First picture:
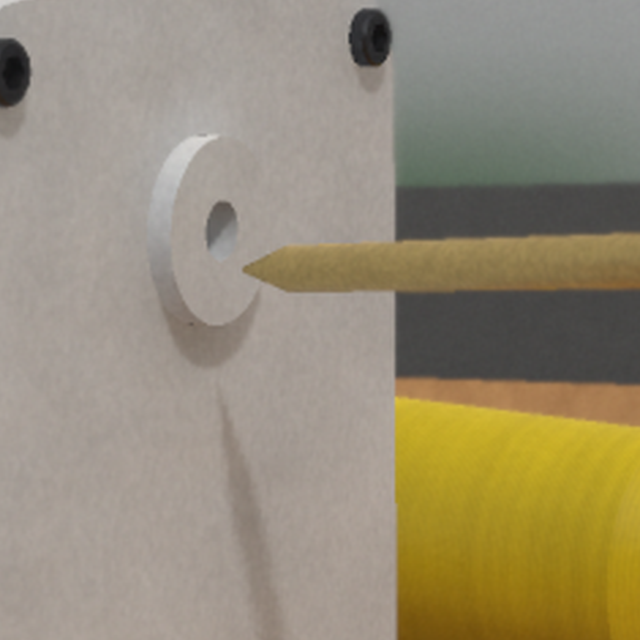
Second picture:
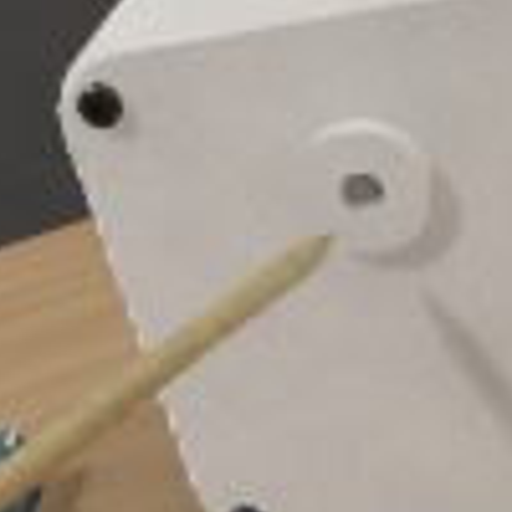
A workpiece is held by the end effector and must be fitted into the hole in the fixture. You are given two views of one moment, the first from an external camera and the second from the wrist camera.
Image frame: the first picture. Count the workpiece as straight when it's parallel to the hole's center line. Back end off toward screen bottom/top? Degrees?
Toward screen top, 4°
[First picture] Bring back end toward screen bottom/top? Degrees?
Toward screen bottom, 4°
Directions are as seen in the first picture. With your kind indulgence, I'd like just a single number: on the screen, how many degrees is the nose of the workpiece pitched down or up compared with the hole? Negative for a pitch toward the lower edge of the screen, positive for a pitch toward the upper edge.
-4°
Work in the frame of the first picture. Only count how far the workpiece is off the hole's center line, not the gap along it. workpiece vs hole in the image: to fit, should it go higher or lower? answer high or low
high
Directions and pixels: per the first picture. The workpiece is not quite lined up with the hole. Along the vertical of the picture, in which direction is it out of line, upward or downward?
Downward
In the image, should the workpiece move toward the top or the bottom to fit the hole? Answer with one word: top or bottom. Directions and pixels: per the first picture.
top
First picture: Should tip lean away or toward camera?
toward
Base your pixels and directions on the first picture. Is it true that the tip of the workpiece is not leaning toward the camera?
Yes
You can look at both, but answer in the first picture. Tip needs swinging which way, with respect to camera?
Toward the camera.
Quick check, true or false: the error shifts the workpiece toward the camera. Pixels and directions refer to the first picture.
True
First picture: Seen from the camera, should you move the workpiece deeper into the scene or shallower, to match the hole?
Deeper
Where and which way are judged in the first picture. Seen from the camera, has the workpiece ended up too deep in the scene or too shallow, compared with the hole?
Too shallow
